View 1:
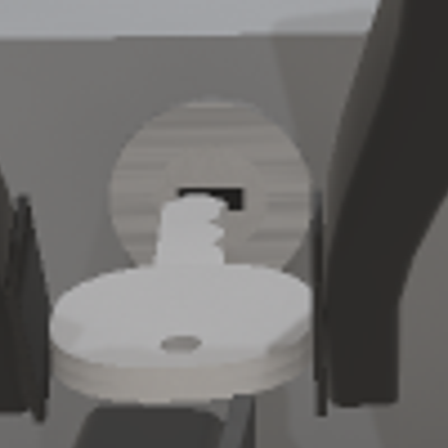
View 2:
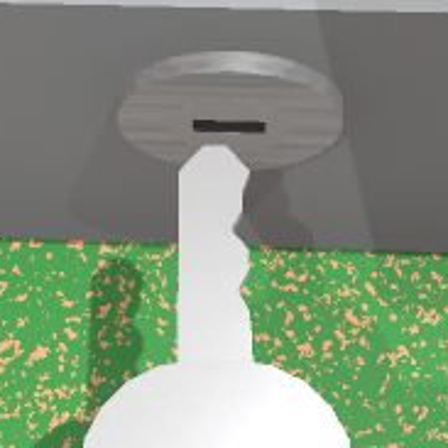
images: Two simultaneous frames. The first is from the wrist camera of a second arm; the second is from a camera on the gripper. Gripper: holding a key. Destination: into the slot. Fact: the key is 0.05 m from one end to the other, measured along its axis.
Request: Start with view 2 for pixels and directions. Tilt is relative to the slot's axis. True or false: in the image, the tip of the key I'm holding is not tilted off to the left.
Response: False
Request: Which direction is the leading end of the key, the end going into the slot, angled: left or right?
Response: left
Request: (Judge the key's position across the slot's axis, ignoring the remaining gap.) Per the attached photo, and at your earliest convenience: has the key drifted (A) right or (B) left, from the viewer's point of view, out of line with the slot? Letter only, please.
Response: B
